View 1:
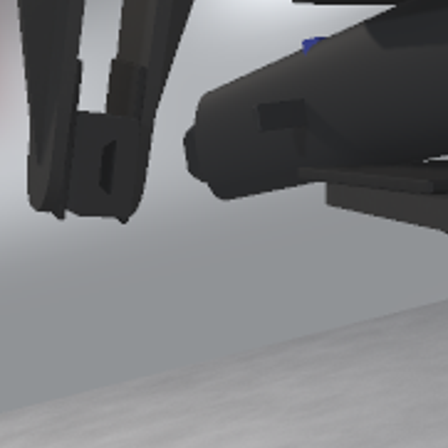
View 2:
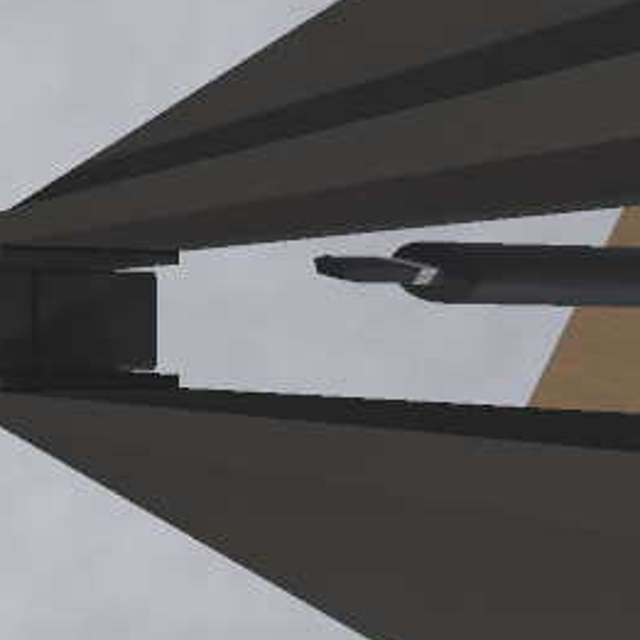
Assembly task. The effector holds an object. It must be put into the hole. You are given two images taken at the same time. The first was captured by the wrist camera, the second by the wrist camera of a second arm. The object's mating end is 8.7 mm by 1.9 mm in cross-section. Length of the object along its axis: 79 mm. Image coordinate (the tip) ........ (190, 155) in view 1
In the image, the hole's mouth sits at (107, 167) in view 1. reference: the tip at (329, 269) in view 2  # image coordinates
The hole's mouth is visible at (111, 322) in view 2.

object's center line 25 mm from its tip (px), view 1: (255, 133)
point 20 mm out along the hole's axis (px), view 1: (144, 179)
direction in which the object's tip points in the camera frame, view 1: [-0.37, 0.15, 0.92]
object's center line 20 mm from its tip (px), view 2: (509, 273)
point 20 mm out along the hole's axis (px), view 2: (276, 322)
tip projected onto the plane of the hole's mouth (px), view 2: (133, 265)
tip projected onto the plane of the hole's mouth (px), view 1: (142, 143)
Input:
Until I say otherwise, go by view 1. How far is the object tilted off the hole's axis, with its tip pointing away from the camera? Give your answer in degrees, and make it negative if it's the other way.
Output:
3
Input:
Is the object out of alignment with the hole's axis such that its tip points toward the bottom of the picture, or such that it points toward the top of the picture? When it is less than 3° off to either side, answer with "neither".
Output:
down
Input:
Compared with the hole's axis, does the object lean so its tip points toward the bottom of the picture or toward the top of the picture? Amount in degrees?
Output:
11° down
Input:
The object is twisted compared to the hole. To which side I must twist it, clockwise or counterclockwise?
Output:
Clockwise
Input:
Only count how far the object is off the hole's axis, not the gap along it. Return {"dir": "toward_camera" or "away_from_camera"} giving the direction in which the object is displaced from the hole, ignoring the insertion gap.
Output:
{"dir": "away_from_camera"}
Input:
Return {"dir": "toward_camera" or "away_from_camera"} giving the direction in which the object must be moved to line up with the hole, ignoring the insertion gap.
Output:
{"dir": "toward_camera"}
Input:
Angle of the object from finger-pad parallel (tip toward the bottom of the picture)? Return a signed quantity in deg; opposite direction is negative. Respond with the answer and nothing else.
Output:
8
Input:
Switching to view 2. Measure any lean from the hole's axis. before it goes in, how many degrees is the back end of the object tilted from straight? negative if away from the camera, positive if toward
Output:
+11°
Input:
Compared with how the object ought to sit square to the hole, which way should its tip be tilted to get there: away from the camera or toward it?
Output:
Toward it
